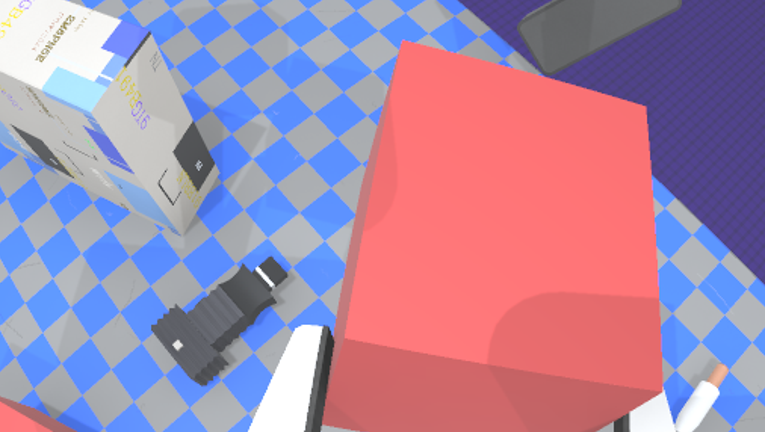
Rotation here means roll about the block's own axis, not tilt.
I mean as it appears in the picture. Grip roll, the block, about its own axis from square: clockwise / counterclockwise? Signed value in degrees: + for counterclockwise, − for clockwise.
-14
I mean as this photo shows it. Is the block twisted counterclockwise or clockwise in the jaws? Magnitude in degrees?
Clockwise, 14 degrees
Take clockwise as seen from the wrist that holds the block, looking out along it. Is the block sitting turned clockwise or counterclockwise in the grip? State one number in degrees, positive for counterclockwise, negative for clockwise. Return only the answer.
-14
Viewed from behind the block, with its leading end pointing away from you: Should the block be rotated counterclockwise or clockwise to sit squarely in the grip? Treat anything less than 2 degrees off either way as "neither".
Counterclockwise
